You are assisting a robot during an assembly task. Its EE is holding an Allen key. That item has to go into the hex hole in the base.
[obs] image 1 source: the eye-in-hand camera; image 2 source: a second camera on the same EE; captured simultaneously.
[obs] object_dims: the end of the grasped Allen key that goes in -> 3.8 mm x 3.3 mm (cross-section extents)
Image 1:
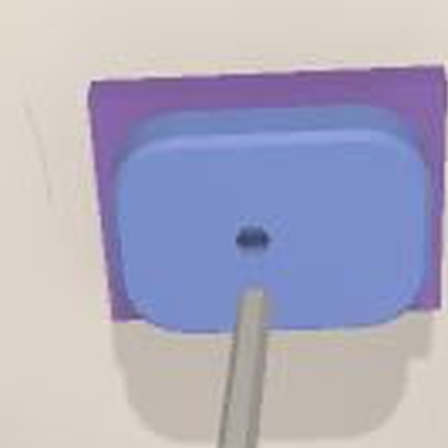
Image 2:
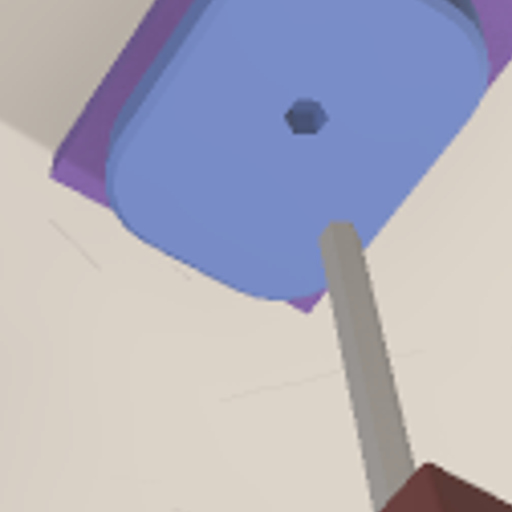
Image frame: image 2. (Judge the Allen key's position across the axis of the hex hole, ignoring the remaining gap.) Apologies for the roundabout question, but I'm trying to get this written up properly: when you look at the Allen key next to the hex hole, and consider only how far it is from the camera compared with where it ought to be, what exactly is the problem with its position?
It's too far from the camera

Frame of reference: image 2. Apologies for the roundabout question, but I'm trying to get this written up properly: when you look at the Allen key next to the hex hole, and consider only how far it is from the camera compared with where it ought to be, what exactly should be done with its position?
Move it closer to the camera

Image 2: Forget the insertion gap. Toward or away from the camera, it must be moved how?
Toward the camera

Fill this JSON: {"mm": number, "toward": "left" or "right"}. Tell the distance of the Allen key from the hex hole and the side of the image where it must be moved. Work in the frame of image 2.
{"mm": 2.4, "toward": "left"}

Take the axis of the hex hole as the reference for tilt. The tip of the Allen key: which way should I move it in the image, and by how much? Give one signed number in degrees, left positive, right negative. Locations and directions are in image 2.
-4°

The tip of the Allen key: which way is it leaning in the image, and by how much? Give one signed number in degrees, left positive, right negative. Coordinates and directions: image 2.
4°

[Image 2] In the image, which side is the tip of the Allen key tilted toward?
Left
